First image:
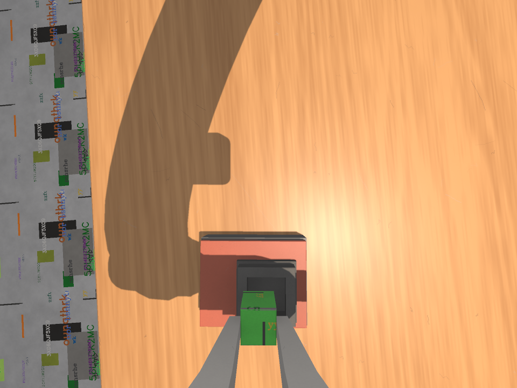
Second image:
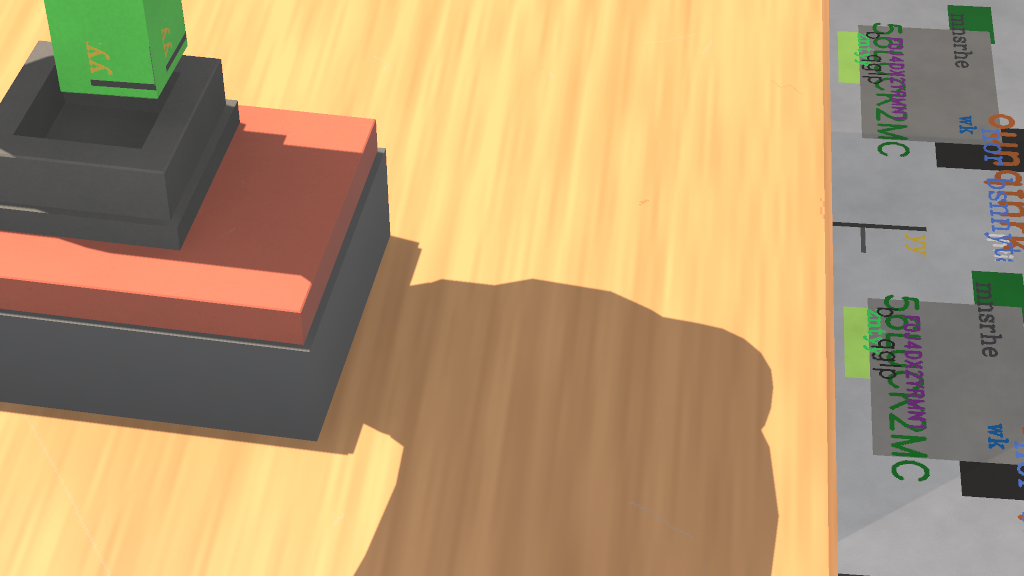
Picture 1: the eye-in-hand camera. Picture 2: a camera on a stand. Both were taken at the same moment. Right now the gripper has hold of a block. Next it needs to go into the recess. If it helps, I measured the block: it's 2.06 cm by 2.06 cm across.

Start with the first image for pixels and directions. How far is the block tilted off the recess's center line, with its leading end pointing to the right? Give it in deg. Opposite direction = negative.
-2
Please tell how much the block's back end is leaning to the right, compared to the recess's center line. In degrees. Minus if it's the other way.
2
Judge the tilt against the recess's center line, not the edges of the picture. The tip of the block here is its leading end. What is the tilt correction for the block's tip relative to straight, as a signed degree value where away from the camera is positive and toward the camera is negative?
+2°
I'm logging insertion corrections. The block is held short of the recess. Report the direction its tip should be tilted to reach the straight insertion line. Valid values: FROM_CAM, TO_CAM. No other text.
FROM_CAM
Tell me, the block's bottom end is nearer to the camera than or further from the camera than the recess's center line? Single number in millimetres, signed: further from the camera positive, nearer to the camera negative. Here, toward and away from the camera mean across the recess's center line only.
4.4
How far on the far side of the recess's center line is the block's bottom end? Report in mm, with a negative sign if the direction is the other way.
4.4
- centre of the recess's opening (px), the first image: (266, 297)
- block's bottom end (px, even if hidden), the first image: (258, 306)
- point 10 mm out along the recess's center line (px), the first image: (266, 301)
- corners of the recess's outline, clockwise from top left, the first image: (246, 277), (285, 277), (285, 317), (246, 316)
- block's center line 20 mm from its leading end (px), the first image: (258, 319)
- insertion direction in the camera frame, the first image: [0.04, 0.04, 1.00]
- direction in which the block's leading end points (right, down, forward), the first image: [0.00, 0.00, 1.00]
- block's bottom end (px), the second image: (125, 69)
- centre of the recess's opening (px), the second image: (98, 103)
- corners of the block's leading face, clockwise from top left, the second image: (95, 41), (185, 48), (156, 98), (63, 92)
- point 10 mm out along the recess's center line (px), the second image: (92, 63)
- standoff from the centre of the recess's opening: 6.2 mm
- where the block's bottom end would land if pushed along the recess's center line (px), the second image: (129, 94)
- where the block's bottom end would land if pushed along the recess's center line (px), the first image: (258, 302)
